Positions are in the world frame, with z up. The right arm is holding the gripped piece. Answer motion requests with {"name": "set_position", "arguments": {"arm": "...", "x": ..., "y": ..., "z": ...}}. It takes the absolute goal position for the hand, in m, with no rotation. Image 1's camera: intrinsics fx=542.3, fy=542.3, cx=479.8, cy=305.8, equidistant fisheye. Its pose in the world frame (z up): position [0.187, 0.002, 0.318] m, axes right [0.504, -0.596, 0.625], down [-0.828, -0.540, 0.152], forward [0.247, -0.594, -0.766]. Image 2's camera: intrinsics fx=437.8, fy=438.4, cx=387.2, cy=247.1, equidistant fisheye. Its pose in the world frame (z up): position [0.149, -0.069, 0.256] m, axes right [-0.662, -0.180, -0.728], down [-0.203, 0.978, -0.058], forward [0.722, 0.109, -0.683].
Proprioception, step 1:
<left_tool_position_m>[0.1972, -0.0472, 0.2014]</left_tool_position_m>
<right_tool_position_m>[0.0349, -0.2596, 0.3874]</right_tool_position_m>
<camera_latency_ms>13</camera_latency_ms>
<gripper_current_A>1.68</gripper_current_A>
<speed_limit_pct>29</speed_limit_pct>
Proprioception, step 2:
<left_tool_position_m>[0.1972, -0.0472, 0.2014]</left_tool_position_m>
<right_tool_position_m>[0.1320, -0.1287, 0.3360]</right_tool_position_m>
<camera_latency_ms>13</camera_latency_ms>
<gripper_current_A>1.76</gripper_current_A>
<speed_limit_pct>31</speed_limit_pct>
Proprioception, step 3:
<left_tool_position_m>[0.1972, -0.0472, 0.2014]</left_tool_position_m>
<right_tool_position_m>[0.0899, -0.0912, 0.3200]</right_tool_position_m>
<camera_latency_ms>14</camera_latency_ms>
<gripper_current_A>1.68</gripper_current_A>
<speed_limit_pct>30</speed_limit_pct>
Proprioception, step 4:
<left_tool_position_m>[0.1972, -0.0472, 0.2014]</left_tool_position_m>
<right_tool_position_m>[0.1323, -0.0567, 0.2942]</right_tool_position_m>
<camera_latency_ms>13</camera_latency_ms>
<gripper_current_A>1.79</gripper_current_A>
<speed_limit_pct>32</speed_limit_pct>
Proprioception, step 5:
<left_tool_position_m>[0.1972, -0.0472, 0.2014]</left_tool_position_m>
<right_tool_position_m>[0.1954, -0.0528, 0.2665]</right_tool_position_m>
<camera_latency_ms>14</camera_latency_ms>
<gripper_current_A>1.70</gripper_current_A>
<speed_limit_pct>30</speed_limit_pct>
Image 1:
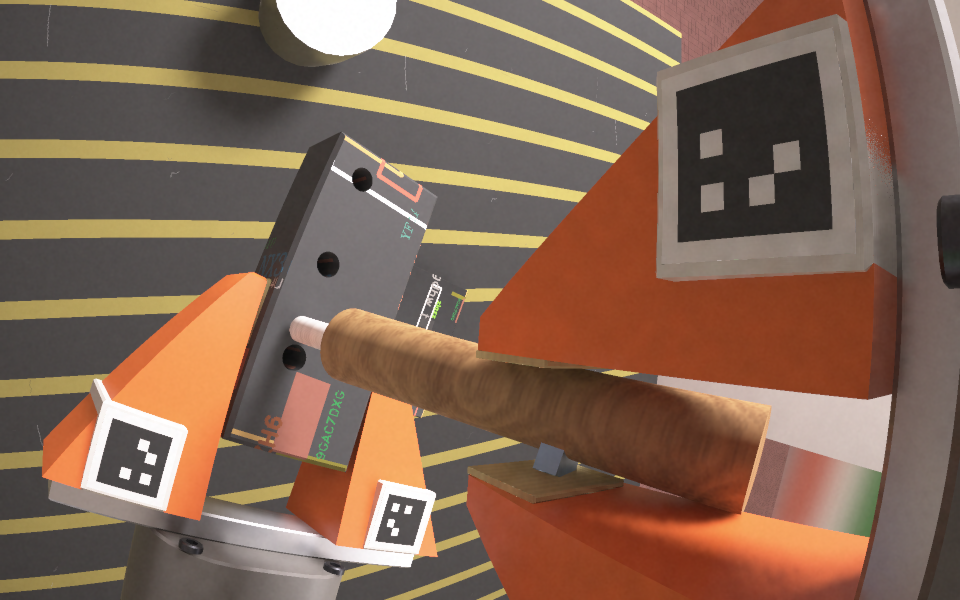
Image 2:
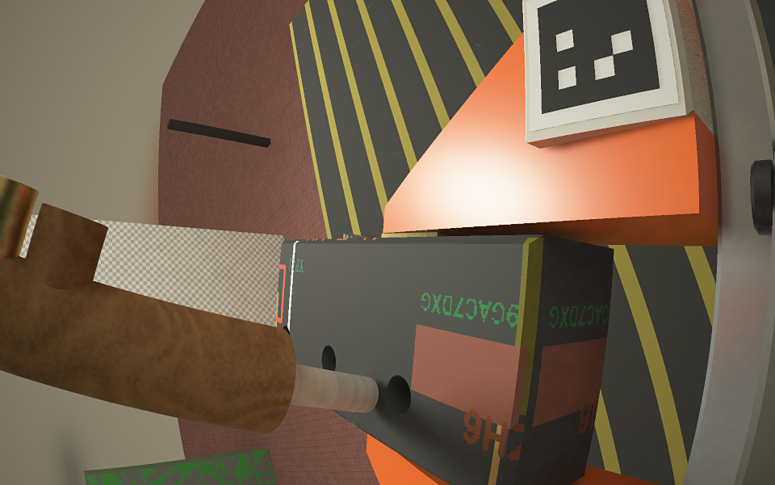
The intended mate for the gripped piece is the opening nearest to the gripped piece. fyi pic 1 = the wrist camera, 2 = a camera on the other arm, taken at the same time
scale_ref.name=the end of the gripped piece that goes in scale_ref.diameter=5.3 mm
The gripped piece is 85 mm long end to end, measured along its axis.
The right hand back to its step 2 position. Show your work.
Now at [0.1954, -0.0528, 0.2665]
Move by [-0.0634, -0.0759, 0.0695]
x: 0.1954 - 0.0634 = 0.1320
y: -0.0528 - 0.0759 = -0.1287
z: 0.2665 + 0.0695 = 0.3360
Answer: {"name": "set_position", "arguments": {"arm": "right", "x": 0.1320, "y": -0.1287, "z": 0.3360}}
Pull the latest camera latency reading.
14 ms
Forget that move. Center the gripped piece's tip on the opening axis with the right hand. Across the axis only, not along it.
{"name": "set_position", "arguments": {"arm": "right", "x": 0.1901, "y": -0.0554, "z": 0.2674}}
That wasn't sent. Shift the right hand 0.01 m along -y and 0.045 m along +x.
{"name": "set_position", "arguments": {"arm": "right", "x": 0.2404, "y": -0.0628, "z": 0.2665}}
